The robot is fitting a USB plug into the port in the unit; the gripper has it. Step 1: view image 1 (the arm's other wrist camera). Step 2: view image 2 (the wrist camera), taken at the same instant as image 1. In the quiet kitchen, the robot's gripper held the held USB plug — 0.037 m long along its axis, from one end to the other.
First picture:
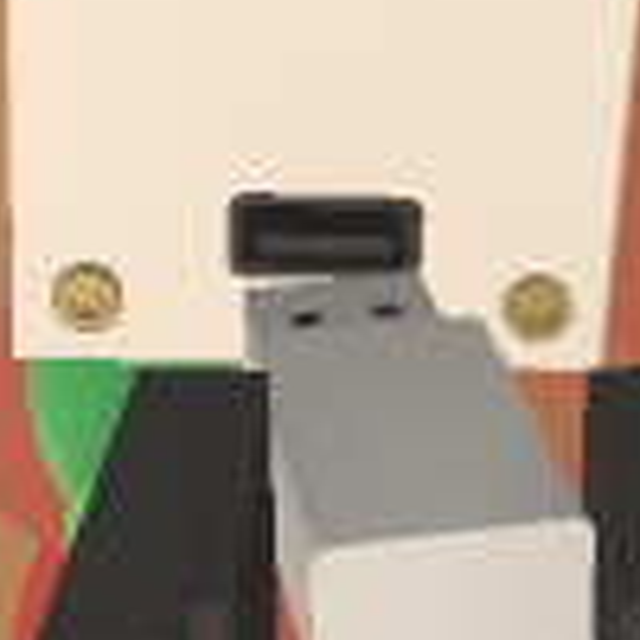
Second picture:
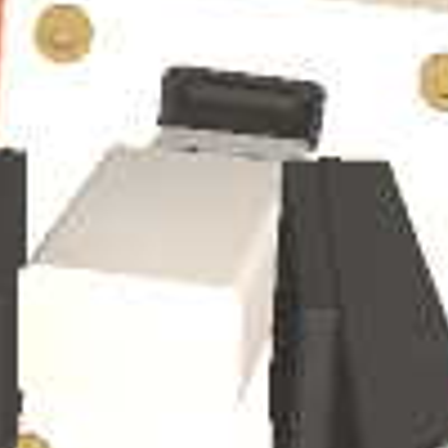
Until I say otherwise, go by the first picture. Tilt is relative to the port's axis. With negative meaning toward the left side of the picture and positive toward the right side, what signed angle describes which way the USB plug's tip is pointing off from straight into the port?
-8°
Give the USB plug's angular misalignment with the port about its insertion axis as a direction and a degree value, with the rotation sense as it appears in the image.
anticlockwise 4 deg
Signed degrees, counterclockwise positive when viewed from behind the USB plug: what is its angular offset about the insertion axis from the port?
+4
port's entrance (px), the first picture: (325, 237)
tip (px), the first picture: (332, 308)
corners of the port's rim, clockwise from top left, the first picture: (240, 204), (412, 208), (408, 270), (238, 266)
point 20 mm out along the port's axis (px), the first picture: (336, 361)
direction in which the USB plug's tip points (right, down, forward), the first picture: [-0.19, -0.41, 0.89]
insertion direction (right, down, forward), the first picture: [-0.06, -0.40, 0.91]
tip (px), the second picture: (233, 158)
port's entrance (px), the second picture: (241, 109)
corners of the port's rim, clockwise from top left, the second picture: (173, 73), (316, 91), (309, 144), (167, 126)
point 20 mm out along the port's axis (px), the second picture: (228, 195)
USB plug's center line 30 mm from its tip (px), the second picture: (150, 302)
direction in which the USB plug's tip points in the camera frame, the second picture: [0.25, -0.37, 0.89]
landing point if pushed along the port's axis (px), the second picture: (240, 109)
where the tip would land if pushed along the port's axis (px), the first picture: (325, 237)
